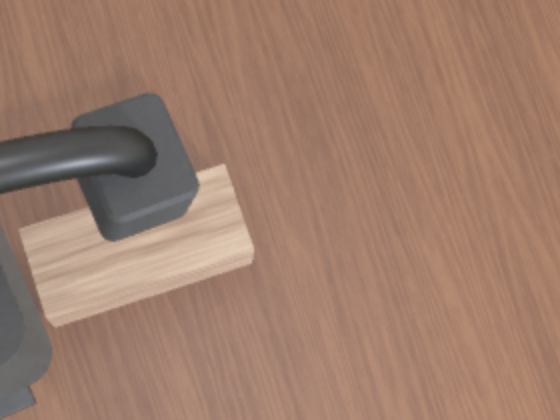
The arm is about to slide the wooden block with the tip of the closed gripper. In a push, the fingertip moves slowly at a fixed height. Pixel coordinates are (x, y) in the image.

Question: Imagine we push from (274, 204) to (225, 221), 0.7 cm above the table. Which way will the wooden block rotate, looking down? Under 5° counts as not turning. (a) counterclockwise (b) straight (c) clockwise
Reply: b
